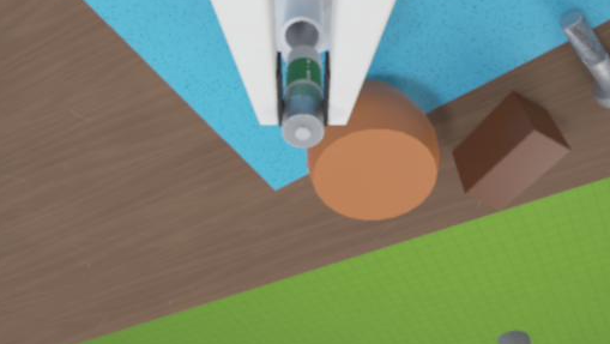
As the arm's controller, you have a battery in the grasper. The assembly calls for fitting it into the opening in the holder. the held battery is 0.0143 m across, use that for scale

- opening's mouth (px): (301, 36)
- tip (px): (303, 60)
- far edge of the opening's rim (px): (301, 51)
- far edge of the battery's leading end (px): (303, 74)
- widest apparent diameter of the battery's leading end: 34 px
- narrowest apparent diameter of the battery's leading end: 30 px
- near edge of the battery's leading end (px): (304, 44)
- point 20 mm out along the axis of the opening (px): (300, 59)
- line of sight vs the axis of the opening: 28 degrees
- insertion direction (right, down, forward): [0.02, -0.57, 0.82]
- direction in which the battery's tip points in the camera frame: [0.01, -0.55, 0.83]
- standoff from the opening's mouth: 16.2 mm
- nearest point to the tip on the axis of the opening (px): (300, 55)
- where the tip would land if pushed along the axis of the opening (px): (304, 41)
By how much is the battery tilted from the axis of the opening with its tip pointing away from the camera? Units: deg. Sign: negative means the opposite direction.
1
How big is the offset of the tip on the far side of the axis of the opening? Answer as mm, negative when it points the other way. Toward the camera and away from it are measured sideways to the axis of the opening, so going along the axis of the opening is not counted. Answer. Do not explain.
2.3
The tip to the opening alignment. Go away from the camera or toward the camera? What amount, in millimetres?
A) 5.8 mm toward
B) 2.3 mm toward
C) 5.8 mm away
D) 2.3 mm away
B
